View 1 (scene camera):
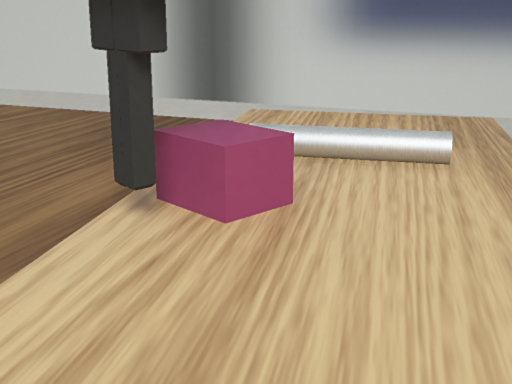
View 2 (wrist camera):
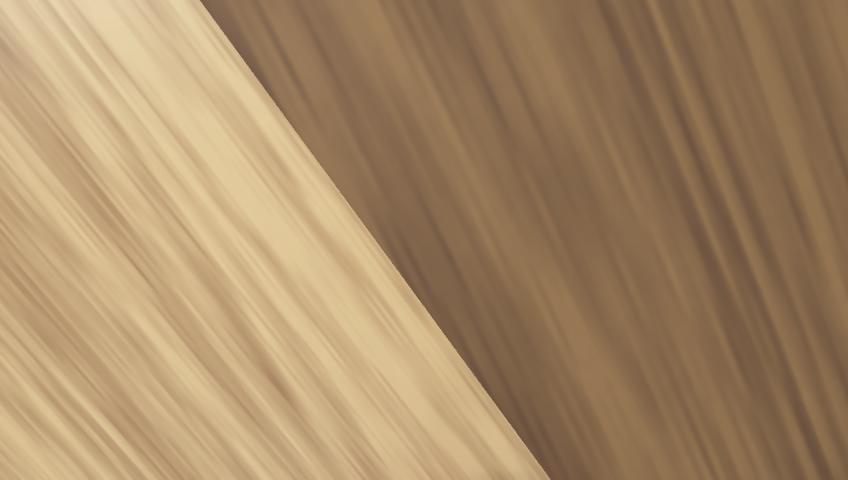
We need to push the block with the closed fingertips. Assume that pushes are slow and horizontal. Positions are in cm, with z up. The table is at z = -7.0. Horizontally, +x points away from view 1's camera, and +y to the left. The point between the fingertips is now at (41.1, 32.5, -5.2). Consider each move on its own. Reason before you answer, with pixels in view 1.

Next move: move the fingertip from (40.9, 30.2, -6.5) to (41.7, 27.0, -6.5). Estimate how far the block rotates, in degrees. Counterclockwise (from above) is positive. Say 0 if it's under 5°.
Center of mass: (223, 166)
Path: (187, 215) to (256, 210)
Looking along the push, its line passes 3.4 cm right of the center of mass.
Pushing on the right turns it counterclockwise.
Answer: 27

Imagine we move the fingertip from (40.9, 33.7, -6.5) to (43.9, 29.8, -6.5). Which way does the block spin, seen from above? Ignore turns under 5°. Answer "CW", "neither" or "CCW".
Center of mass: (223, 166)
Path: (110, 215) to (201, 196)
The line of the push goes through the center of mass.
That leaves almost no lever to turn it.
Answer: neither

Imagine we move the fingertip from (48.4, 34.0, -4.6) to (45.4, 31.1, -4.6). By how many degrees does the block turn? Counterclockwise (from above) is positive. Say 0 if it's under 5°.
Center of mass: (223, 166)
Path: (133, 142) to (178, 154)
Looking along the push, its line passes 1.3 cm right of the center of mass.
Pushing on the right turns it counterclockwise.
Answer: 7
